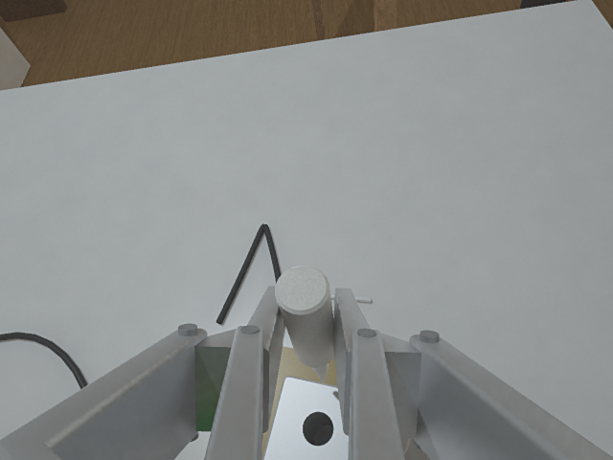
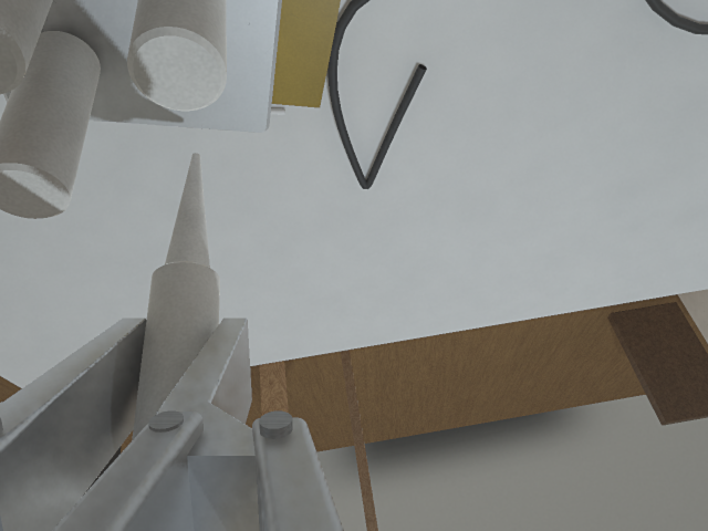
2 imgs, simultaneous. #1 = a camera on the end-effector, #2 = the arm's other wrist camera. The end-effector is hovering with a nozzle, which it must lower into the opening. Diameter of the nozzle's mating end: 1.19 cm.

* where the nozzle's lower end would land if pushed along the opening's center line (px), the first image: (326, 385)
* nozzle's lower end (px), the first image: (323, 379)
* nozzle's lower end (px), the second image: (196, 155)
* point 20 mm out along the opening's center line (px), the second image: (191, 116)
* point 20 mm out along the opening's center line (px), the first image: (312, 421)
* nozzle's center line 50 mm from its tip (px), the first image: (314, 340)
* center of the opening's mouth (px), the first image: (317, 428)
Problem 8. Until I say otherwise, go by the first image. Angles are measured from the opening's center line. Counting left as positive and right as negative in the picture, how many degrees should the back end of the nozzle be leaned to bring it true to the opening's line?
2.5°
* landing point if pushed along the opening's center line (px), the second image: (197, 127)
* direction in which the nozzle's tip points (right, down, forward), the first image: [0.10, 0.58, 0.81]
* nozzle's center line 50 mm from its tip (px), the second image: (184, 303)
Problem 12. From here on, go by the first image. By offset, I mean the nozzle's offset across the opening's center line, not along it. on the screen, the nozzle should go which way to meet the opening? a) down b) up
a
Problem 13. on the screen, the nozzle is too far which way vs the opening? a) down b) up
b
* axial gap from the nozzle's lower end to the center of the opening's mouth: 13.0 mm
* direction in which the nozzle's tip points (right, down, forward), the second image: [-0.11, -0.85, 0.52]
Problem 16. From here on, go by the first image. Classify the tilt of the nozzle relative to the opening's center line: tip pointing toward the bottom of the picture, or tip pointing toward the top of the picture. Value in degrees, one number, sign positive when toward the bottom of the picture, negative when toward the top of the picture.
3.1
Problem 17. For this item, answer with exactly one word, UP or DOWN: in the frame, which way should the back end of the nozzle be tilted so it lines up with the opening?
DOWN
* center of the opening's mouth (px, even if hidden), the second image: (193, 71)
